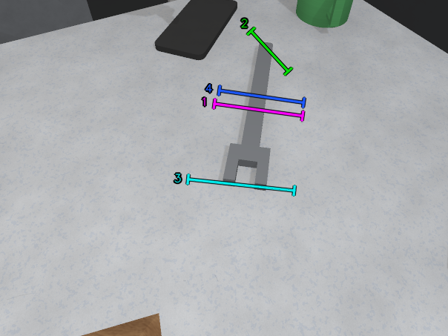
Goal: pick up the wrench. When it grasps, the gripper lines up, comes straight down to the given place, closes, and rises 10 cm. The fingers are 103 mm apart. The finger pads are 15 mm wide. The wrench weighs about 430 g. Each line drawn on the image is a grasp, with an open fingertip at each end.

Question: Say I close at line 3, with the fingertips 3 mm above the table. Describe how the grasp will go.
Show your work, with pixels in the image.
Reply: Open fingertips: [188, 179] and [294, 190]
Way in: clear.
The fingers overlap it by 8 mm from their tips.
Width at the pads: 41 mm
Once gripped, the pads press on it head-on.
Weight: about 430 g
Center of mass: [256, 108], 101 mm horizontally from the middle of where it's gripped
That's more twist than the pads can resist.
Answer: It swings in the fingers, since they grip too far from its center of mass.
